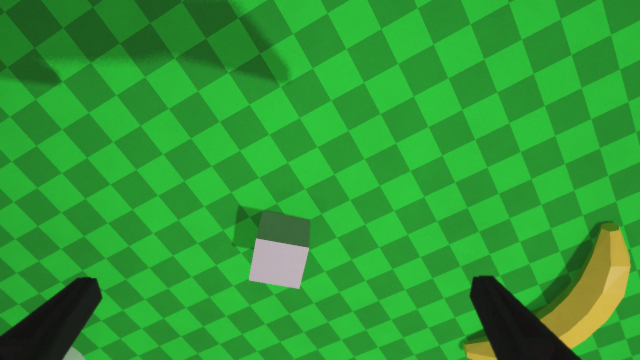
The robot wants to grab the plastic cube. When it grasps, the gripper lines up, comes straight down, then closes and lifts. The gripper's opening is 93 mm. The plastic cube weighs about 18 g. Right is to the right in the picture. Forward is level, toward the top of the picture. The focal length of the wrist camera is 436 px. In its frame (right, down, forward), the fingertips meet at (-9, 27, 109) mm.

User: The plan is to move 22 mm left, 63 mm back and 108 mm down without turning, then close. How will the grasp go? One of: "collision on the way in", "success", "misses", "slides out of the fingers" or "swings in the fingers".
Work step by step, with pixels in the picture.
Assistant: Open fingertips: (177, 244) and (350, 243)
Their height above the table: 14 mm
Way in: clear.
The fingers overlap it by 13 mm from their tips.
Width at the pads: 27 mm
Once gripped, the pads press on it about 5° from head-on.
Weight: about 18 g
Center of mass: (280, 248), 4 mm horizontally from the middle of where it's gripped
The pads can hold that.
Answer: success
